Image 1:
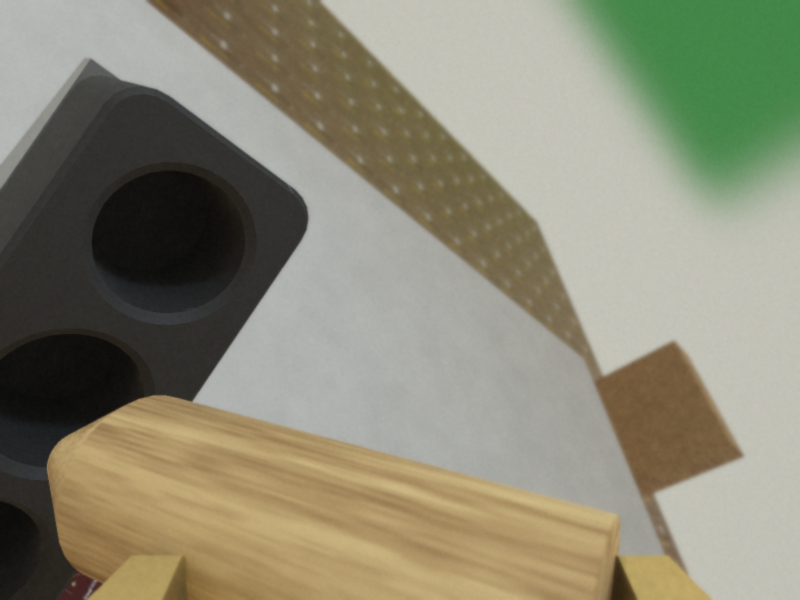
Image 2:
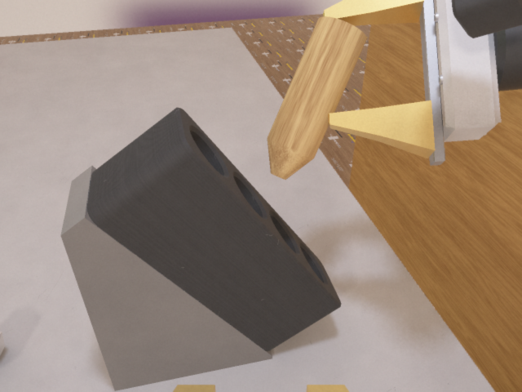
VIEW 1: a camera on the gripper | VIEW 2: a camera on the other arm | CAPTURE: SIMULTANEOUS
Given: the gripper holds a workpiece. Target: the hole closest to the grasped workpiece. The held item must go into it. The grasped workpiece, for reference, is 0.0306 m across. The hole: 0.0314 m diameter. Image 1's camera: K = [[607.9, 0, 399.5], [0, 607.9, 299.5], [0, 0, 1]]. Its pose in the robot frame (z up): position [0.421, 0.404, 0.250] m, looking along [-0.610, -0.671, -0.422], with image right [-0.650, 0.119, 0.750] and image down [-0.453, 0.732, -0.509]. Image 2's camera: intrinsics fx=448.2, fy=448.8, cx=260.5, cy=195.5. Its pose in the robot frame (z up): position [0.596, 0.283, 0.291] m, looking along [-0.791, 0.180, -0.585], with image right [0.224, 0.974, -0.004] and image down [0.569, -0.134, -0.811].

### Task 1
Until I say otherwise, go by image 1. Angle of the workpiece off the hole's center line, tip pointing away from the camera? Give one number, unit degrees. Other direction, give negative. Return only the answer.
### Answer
6
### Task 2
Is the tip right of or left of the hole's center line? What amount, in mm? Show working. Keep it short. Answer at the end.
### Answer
Tip at (73, 459), hole at (66, 406)
Gap along the axis ≈ 20.5 mm
Pushed straight in, it lands at (64, 407)
Its miss has a component of 2.0 px left
Scale that way ≈ 5.49 px/mm
Offset = 2.0 / 5.49 = 0.4 mm
Answer: left, 0.4 mm
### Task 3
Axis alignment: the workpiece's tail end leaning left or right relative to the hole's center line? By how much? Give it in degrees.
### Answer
right, 31°
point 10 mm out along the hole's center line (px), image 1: (70, 430)
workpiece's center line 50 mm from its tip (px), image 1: (293, 539)
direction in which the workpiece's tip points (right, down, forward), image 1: [-0.89, -0.12, 0.45]
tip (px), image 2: (278, 176)
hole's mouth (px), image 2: (250, 195)
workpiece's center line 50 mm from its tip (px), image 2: (312, 98)
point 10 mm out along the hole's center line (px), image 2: (263, 186)
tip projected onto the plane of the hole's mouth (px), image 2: (250, 195)
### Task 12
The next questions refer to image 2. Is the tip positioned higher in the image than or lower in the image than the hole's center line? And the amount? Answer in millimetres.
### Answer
lower, 0.4 mm
